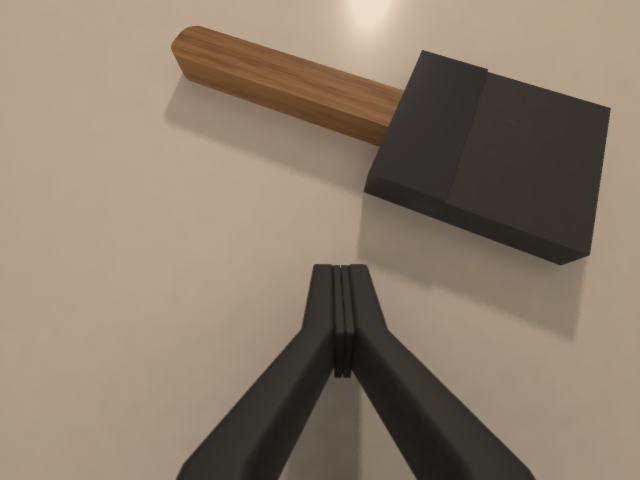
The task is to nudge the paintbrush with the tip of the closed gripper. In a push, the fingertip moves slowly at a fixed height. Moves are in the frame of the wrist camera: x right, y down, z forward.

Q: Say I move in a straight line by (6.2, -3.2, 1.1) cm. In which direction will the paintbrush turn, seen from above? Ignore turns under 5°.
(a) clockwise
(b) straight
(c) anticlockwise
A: c
